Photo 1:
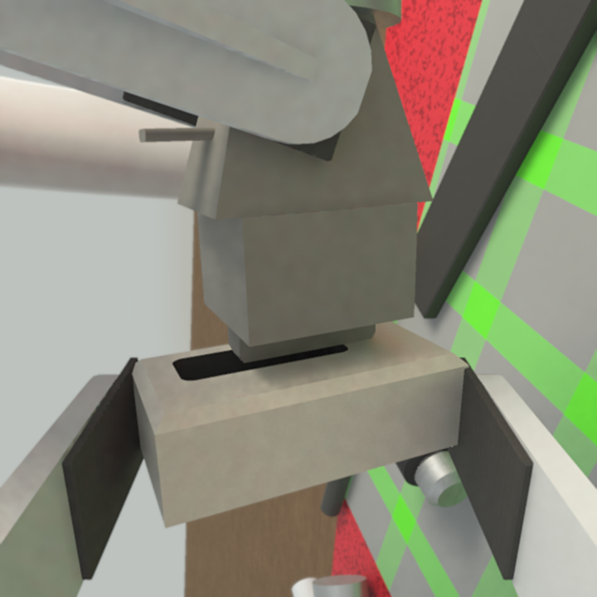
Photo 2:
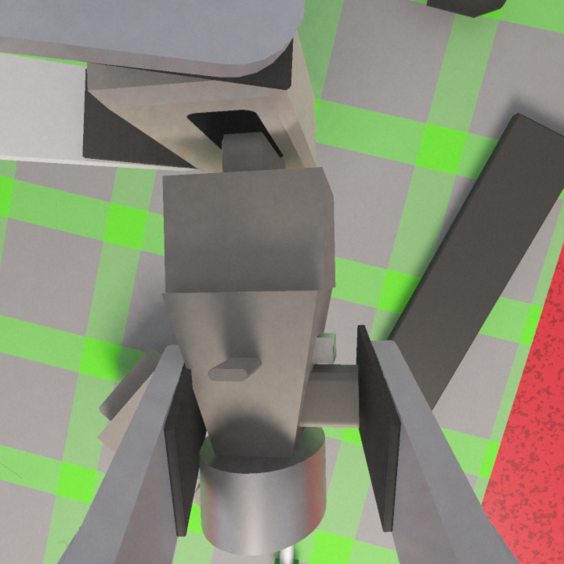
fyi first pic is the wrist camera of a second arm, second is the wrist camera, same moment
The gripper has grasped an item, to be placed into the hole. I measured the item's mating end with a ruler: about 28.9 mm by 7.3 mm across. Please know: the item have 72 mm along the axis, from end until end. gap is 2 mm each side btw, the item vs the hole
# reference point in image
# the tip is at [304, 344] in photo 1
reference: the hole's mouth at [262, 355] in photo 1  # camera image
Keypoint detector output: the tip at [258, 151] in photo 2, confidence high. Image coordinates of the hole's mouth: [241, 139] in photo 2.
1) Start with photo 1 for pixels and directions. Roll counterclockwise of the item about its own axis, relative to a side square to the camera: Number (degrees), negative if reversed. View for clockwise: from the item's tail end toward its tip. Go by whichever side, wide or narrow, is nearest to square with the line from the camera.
+24

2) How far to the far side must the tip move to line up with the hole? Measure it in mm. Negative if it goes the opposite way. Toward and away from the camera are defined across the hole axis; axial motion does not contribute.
-5

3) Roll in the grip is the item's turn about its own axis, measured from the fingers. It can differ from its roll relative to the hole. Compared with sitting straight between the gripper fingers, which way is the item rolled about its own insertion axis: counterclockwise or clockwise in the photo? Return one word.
counterclockwise

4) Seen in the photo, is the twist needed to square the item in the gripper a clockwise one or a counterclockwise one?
It's a clockwise twist.
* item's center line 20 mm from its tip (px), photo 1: [301, 245]
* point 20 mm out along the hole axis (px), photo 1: [257, 252]
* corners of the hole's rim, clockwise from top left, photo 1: [169, 360], [326, 333], [352, 350], [182, 383]
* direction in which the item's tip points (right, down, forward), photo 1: [0.03, 0.96, 0.29]
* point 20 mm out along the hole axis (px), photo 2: [244, 247]
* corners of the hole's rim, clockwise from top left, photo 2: [182, 113], [253, 108], [284, 157], [233, 160]
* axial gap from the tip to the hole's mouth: 0 mm
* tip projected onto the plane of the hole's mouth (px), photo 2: [258, 151]
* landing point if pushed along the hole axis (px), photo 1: [304, 345]
